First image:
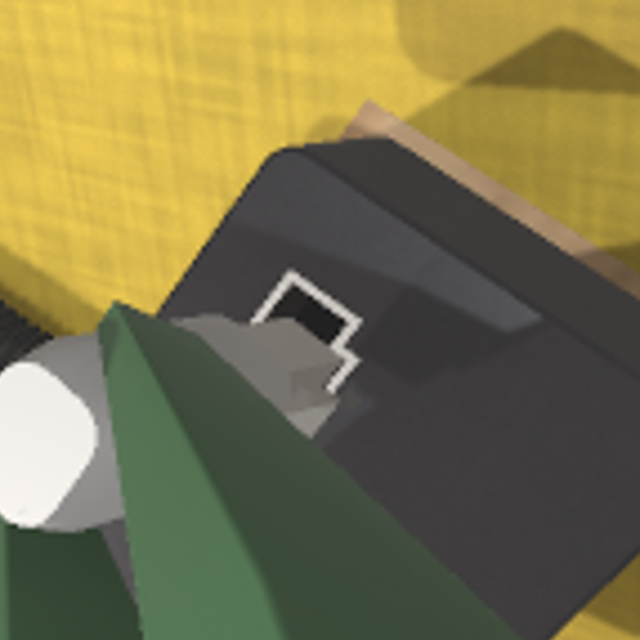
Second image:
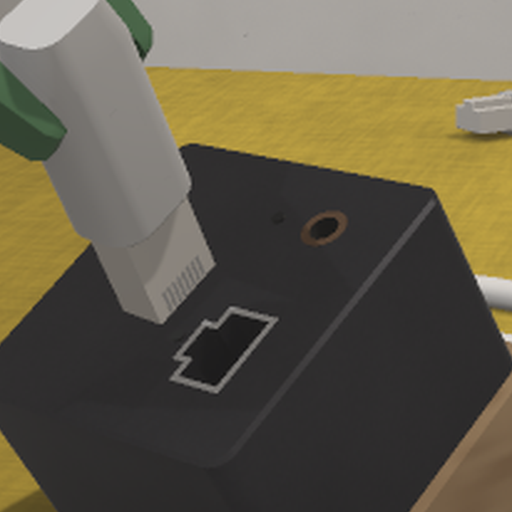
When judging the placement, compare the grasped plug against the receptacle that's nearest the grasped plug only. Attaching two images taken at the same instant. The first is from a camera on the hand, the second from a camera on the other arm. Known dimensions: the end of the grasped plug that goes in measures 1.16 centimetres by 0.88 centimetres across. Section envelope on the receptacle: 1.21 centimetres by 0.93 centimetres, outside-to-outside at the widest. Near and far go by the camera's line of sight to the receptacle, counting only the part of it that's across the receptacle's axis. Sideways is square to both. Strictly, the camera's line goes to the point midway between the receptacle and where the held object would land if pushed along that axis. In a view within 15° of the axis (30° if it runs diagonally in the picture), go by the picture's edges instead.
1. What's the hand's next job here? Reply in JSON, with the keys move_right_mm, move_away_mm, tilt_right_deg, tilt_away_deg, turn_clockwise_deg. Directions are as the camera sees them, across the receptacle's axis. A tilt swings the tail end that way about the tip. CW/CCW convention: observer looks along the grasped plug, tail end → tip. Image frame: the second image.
{"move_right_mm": 2.1, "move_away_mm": -3.0, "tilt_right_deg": -5, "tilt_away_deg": 5, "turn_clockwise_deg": 0}
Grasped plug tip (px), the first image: (282, 383)
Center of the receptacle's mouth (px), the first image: (284, 347)
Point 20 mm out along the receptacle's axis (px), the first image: (218, 377)
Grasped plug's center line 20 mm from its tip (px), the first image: (186, 406)
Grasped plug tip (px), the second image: (170, 288)
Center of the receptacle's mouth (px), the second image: (224, 349)
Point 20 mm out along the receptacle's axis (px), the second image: (161, 241)
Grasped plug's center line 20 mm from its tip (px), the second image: (120, 177)
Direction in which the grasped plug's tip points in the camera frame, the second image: [0.24, 0.69, 0.68]
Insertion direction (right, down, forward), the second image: [0.36, 0.70, 0.62]
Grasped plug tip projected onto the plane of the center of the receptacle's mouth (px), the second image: (203, 344)
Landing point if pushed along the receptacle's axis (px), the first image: (314, 367)

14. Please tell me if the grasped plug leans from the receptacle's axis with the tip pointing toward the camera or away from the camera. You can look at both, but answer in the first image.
Toward

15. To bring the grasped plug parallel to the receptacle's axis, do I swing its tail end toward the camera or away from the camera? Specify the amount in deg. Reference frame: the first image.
5° toward
